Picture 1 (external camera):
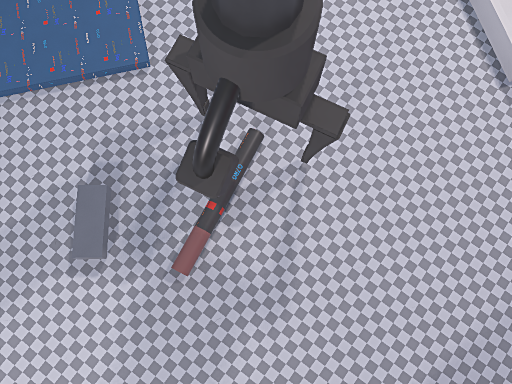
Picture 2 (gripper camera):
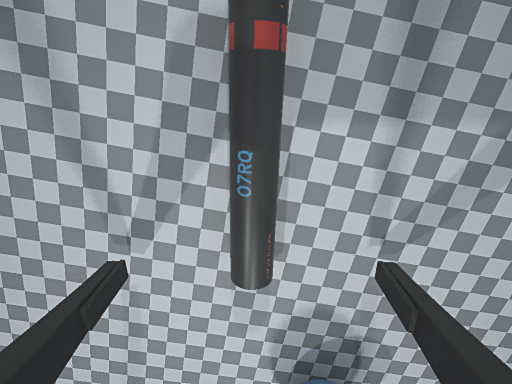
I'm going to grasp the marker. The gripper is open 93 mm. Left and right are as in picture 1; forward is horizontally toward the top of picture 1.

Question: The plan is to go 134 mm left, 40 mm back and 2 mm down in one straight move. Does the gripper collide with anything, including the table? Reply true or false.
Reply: true
